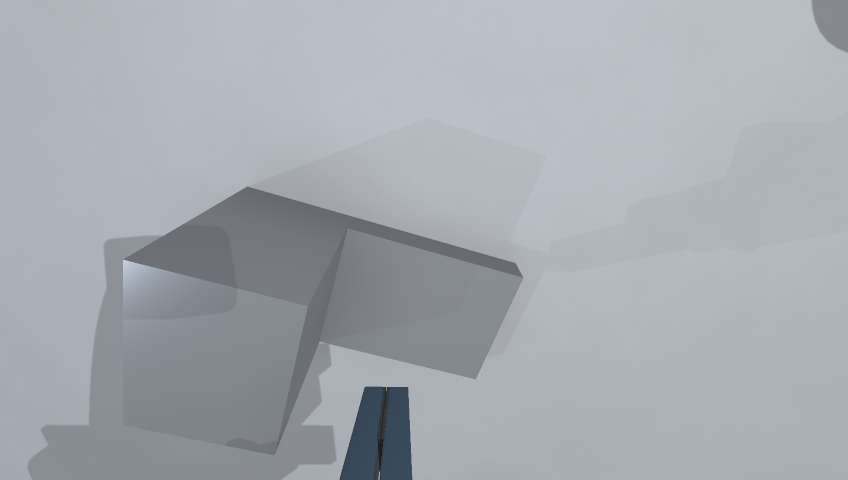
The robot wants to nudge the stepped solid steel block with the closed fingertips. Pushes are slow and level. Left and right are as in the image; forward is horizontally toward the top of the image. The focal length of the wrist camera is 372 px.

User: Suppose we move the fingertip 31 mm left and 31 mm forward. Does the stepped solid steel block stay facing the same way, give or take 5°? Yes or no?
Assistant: No

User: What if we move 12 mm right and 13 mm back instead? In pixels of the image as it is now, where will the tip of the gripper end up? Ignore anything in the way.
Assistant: (424, 434)

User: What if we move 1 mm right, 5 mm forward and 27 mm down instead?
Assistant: (396, 335)

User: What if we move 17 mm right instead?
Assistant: (441, 404)

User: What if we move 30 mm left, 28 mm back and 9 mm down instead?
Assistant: (308, 444)
